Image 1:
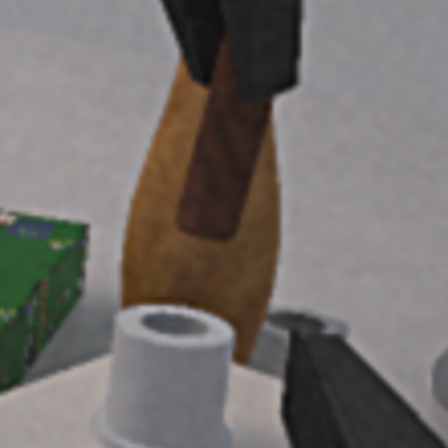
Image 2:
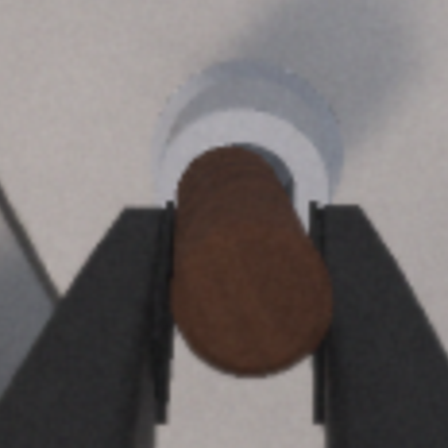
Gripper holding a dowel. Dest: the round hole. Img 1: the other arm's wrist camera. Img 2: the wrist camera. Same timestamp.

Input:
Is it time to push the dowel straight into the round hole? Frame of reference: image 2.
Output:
No. Swing the dowel's tail end 4° left and 6° down in the image, pivoting on its tip. Shift the dowel 0.9 mm right and 3.8 mm down in the image. Then push it straight in.

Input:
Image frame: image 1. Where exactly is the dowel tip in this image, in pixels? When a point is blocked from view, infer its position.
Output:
[203, 233]

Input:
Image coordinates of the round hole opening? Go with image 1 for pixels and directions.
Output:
[175, 324]

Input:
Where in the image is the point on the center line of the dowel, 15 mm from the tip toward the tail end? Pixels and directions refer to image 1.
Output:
[226, 149]

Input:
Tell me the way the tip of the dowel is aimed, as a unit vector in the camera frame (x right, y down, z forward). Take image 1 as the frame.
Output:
[-0.21, 0.94, 0.27]

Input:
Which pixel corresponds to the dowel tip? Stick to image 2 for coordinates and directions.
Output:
[228, 197]

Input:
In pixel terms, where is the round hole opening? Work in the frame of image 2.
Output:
[242, 195]

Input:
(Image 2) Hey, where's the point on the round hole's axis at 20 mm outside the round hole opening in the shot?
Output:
[237, 245]

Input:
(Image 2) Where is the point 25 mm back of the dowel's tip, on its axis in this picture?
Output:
[238, 239]

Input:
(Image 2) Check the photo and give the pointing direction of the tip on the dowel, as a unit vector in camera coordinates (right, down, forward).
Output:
[-0.06, -0.05, 1.00]

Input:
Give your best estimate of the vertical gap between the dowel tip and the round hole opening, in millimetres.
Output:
15.8

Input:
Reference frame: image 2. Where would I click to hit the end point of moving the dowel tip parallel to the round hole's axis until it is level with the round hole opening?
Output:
[233, 161]

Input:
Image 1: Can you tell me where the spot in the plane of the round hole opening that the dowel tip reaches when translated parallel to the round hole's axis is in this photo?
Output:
[192, 321]

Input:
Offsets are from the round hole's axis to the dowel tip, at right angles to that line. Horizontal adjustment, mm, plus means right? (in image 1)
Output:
-2.7 mm
